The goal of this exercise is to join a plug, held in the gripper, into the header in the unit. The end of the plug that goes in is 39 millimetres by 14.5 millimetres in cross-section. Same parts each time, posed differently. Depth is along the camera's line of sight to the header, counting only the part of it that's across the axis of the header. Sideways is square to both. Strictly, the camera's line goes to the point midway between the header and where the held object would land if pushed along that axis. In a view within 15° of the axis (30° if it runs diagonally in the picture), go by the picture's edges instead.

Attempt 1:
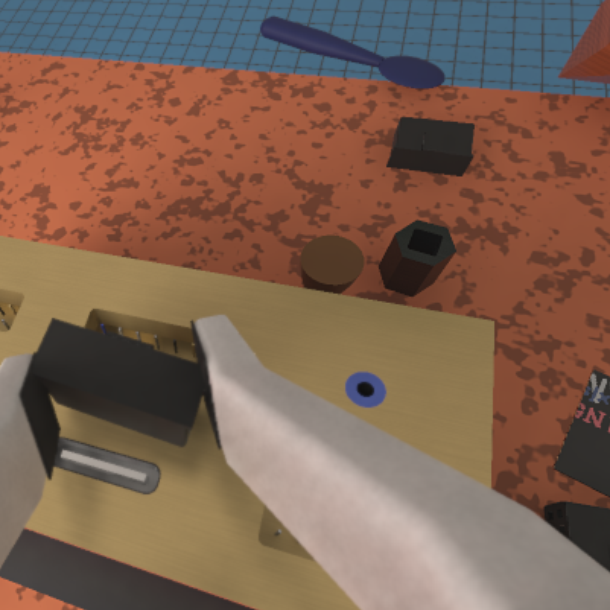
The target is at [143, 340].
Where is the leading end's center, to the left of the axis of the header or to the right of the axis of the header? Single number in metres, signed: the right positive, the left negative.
-0.0107

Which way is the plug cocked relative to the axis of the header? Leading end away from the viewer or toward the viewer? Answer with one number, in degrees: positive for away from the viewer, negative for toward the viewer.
5

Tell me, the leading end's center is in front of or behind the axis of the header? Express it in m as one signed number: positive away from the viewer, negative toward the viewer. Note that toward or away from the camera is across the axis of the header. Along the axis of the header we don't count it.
-0.0186

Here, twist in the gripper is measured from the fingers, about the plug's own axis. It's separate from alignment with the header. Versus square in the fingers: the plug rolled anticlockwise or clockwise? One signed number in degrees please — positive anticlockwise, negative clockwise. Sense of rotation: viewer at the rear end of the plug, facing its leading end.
-29

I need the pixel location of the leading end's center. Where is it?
[126, 401]

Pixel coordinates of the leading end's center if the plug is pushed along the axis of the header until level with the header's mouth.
[128, 406]

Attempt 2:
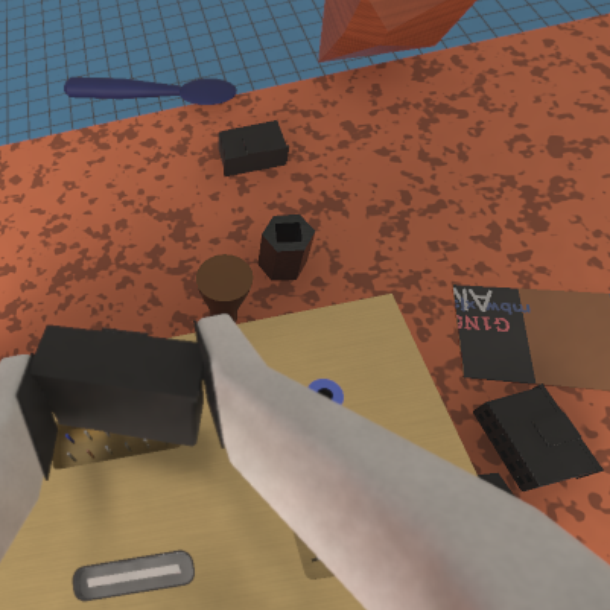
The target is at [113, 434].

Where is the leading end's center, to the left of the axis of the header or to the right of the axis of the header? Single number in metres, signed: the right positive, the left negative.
0.0072

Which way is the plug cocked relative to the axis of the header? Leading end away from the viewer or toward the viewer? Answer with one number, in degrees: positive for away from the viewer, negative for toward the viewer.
-8

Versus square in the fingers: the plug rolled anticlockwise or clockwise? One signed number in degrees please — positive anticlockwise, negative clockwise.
-20

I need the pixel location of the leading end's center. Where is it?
[130, 411]

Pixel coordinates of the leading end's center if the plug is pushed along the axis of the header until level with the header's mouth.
[137, 427]

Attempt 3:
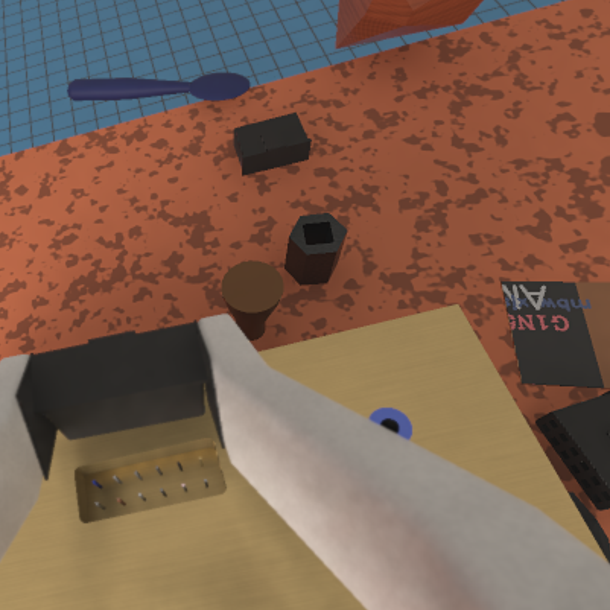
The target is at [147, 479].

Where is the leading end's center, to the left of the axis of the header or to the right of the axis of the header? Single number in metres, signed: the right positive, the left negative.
-0.0033

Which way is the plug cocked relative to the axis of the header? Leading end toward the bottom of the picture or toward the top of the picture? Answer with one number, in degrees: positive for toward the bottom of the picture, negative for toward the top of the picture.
0

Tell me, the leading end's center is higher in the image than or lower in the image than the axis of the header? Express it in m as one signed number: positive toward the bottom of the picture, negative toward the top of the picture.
-0.0203

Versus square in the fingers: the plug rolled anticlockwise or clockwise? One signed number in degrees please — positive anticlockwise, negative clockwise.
0

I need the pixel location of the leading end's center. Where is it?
[131, 403]

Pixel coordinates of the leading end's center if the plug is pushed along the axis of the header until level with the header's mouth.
[134, 408]

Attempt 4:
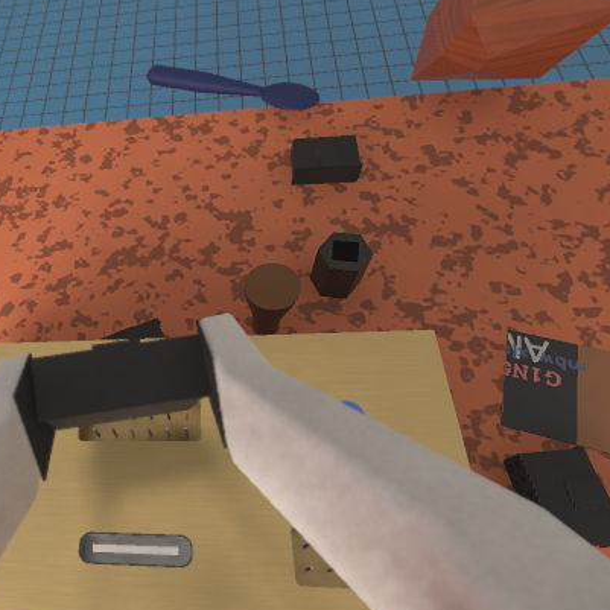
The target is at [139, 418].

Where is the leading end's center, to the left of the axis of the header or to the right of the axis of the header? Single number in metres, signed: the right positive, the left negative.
-0.0023

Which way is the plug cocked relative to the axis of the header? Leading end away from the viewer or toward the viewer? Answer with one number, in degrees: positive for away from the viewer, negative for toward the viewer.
14

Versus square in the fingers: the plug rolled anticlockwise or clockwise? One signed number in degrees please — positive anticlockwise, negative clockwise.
-1

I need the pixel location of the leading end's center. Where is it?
[120, 394]

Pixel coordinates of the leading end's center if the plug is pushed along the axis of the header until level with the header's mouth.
[132, 419]

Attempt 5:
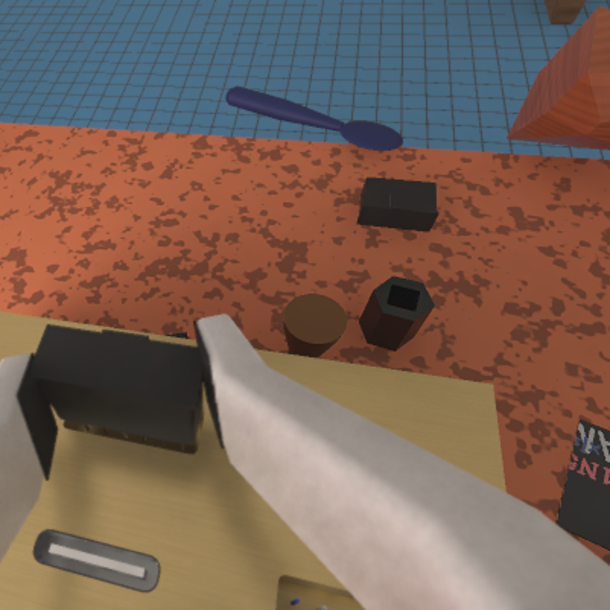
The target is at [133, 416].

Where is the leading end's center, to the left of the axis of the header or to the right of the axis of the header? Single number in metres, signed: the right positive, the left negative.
-0.0002

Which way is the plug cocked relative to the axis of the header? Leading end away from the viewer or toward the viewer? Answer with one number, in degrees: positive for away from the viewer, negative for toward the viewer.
0

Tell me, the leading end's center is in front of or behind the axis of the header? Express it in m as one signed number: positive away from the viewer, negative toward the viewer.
-0.0002

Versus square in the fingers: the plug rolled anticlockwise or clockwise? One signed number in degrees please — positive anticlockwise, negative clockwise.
-22

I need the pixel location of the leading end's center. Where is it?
[130, 408]

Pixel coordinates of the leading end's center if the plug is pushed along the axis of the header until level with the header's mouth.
[132, 417]

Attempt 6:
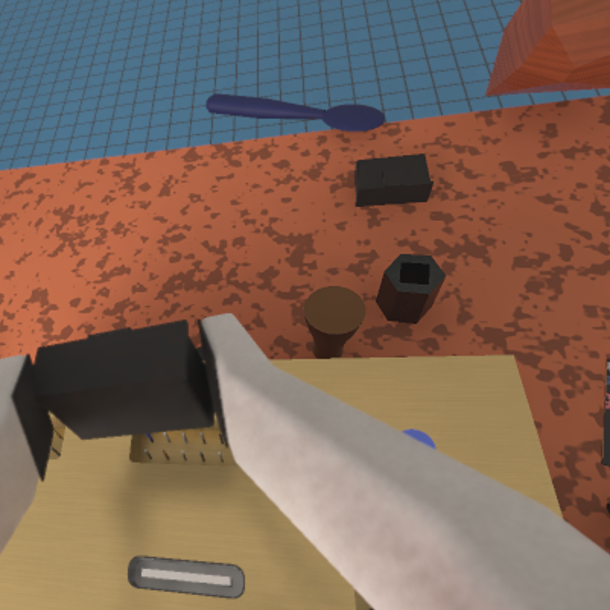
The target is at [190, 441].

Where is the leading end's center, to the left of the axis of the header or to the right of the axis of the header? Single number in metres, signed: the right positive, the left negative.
-0.0077

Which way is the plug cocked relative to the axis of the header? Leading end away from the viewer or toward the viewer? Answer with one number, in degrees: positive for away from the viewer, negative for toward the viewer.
-9

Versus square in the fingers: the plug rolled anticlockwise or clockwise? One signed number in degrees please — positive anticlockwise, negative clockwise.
-12

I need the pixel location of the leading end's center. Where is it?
[145, 410]

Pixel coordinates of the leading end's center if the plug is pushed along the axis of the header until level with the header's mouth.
[165, 443]

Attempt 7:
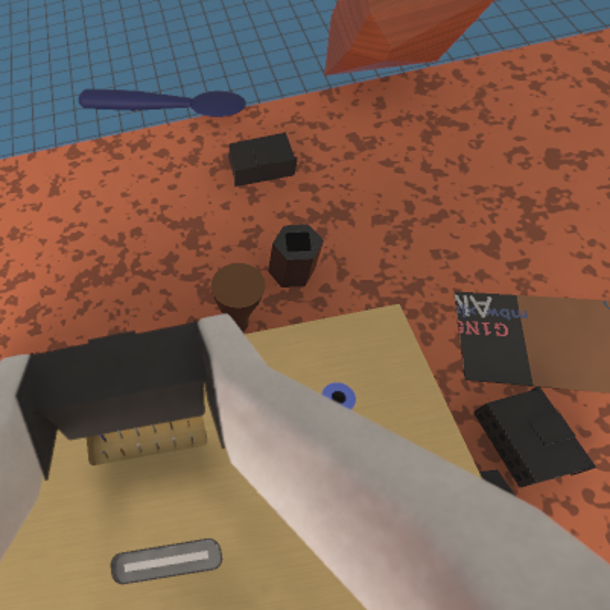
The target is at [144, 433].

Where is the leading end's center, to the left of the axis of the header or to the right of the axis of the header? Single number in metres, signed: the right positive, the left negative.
0.0000

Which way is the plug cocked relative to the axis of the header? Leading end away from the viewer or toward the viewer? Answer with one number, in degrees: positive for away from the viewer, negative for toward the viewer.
0

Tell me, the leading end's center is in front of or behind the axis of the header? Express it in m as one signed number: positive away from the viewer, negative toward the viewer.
0.0000

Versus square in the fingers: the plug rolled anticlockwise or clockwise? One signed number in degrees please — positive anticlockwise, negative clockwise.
0

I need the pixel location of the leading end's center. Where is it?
[131, 403]

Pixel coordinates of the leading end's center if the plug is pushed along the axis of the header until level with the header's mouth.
[144, 433]

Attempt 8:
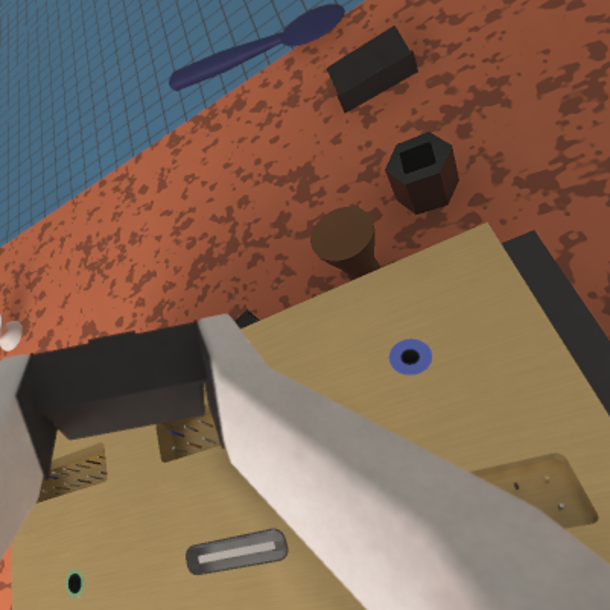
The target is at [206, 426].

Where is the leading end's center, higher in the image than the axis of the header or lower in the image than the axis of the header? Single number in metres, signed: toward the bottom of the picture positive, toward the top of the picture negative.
0.0018

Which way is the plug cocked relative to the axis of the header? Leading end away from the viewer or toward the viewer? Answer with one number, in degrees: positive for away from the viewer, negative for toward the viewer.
24

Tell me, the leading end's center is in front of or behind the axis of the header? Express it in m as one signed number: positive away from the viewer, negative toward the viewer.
0.0021

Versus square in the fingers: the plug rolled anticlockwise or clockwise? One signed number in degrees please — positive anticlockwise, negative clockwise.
0

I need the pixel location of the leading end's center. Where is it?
[131, 403]

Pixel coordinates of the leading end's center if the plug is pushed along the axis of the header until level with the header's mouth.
[199, 429]
